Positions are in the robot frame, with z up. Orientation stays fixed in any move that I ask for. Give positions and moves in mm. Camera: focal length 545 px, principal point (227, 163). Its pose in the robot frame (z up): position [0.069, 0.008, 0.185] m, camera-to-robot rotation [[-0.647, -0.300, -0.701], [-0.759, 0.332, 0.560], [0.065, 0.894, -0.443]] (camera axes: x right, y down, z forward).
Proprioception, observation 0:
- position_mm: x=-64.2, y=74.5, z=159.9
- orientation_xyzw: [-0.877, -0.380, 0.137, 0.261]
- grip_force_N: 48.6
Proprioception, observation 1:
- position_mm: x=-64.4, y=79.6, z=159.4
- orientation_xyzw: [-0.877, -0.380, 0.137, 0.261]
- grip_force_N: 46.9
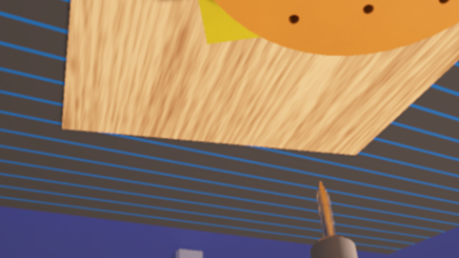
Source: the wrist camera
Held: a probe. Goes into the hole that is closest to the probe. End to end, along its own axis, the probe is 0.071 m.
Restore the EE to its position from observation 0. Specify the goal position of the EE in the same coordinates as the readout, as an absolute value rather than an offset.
x=-64.2, y=74.5, z=159.9
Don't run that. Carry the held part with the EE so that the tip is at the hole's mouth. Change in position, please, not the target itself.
x=-14.0, y=8.3, z=-80.0
